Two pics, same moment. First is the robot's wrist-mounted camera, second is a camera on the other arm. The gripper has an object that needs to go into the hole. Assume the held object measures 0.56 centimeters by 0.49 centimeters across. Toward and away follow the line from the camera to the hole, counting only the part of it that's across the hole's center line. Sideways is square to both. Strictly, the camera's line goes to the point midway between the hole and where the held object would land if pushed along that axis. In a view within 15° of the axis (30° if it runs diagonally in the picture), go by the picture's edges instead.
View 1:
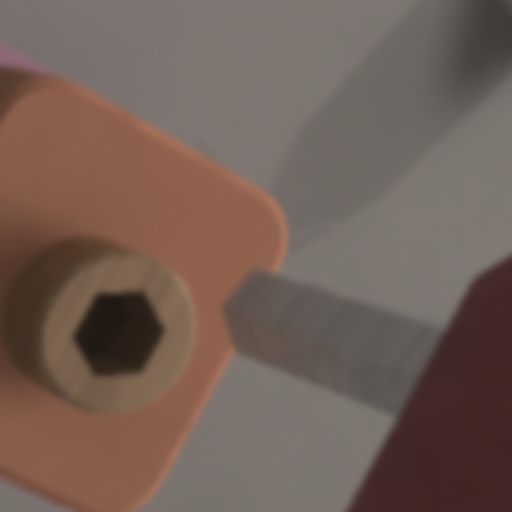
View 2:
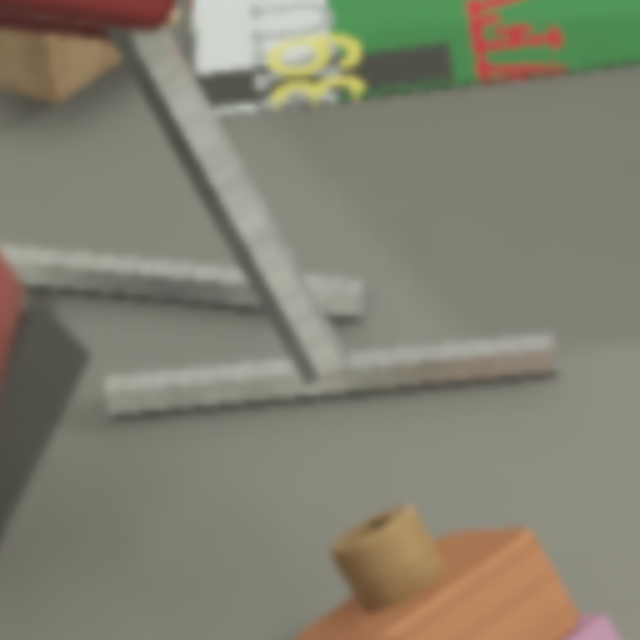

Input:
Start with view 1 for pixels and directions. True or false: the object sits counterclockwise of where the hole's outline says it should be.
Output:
False.
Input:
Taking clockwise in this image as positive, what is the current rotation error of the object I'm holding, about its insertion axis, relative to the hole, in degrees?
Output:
+12°
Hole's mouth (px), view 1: (119, 333)
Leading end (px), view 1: (264, 312)
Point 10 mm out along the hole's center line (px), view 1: (175, 361)
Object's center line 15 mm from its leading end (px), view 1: (375, 352)
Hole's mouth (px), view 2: (369, 528)
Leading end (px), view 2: (328, 373)
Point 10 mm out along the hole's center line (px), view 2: (323, 448)
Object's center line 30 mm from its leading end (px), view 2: (185, 118)
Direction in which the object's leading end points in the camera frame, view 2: [0.44, 0.84, 0.32]
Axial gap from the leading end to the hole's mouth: 16.5 mm
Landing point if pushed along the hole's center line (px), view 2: (404, 505)
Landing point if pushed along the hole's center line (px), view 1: (163, 272)
